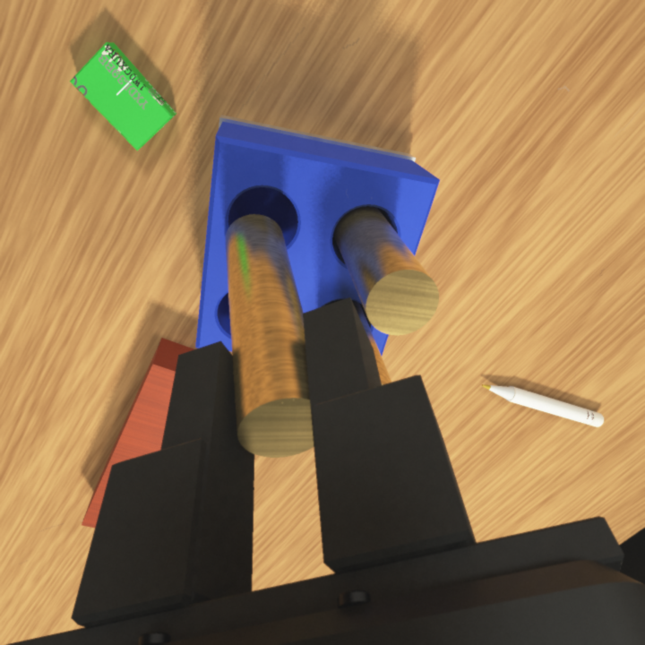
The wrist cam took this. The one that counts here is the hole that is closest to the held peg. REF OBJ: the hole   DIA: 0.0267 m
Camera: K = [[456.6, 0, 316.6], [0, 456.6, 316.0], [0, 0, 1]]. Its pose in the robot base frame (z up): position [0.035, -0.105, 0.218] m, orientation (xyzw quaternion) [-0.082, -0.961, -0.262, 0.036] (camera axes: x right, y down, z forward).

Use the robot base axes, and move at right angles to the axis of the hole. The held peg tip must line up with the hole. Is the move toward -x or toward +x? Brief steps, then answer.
Move to the right ≈ 3.4 mm, along [-0.98, 0.19, 0.00]
Move further from the camera ≈ -6.4 mm, along [0.19, 0.98, 0.00]
x: 3.4 × -0.98 + -6.4 × 0.19 = -4.5 mm
So: -x

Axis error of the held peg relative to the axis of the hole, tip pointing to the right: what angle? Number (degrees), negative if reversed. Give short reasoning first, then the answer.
Tip at (254, 240)
50 mm back along its center line: (268, 323)
If it were straight, that would be at (253, 302)
The difference has a component of 14.1 px to the right
At about 3.41 px/mm, that's 14.1 / 3.41 = 4.1 mm
Its back end leans asin(4.1 / 50) = 5° that way, so its tip points to the left
So: -5

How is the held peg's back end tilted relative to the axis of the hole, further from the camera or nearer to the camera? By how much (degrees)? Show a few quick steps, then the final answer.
If it were straight, the held peg would be seen about 21° from end-on
It's seen about 30° from end-on
Its back end leans 30 - 21 = 9° further from the camera, so its tip points nearer to the camera
So: 9° further

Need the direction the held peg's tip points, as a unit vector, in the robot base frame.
[0.05, -0.17, -0.98]

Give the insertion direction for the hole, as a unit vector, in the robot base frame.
[0.00, 0.00, -1.00]

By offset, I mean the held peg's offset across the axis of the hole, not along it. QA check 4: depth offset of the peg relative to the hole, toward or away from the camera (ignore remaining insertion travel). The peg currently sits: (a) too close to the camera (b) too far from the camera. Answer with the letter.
b

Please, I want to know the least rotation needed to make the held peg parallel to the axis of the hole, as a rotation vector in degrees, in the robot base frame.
[10, 3, 0]
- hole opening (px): (263, 223)
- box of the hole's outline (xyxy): [228, 188, 298, 255]
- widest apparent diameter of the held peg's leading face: 58 px
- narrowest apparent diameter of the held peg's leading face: 51 px
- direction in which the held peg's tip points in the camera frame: [-0.18, -0.63, 0.76]
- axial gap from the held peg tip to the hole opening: 2.1 mm
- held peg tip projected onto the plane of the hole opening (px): (254, 238)
